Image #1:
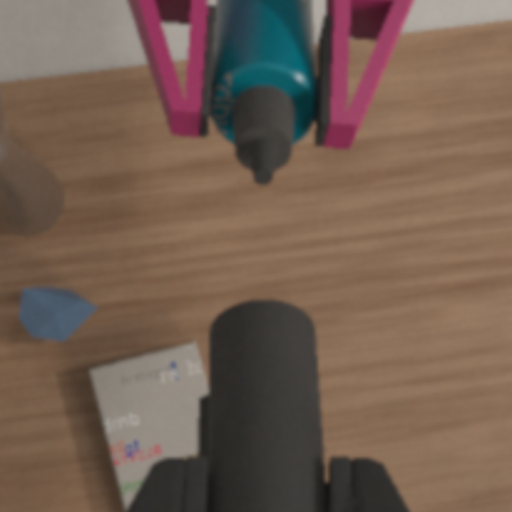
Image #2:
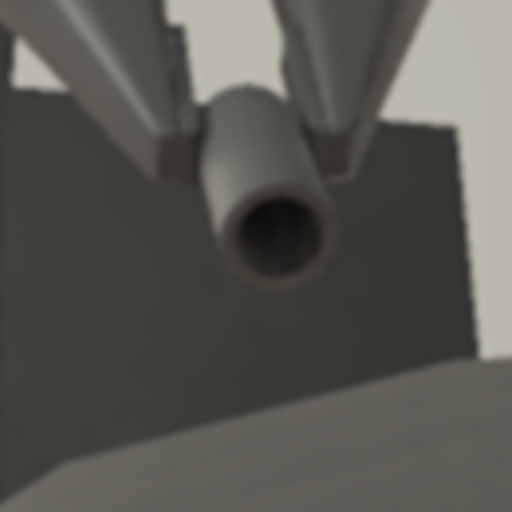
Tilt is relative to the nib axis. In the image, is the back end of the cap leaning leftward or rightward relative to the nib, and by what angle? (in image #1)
Rightward, 2°
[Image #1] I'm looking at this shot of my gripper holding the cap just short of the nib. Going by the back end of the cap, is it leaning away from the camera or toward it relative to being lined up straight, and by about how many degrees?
Away from the camera, 5°
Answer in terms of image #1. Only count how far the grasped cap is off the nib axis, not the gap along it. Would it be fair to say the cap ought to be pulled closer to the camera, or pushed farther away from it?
pushed
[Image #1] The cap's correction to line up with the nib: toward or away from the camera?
Away
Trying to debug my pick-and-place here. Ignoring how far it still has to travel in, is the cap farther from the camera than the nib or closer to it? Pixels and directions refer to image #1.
Closer
